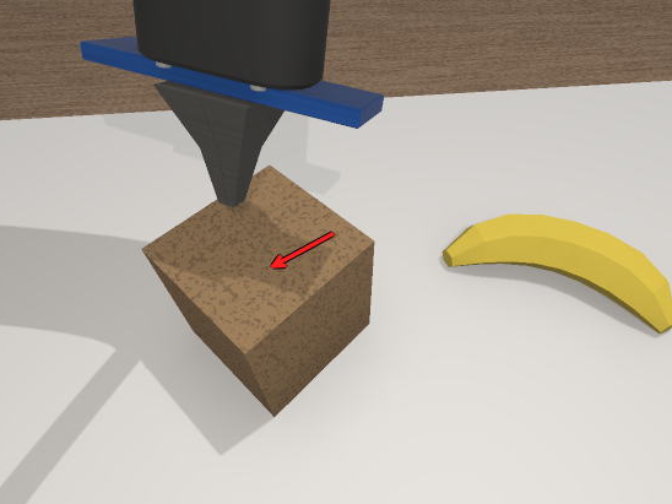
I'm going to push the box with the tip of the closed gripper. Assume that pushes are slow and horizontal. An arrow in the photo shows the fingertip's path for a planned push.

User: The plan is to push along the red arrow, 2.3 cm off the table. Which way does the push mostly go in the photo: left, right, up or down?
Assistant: left

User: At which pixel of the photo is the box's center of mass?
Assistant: (272, 291)

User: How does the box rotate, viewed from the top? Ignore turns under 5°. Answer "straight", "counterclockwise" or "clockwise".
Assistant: counterclockwise
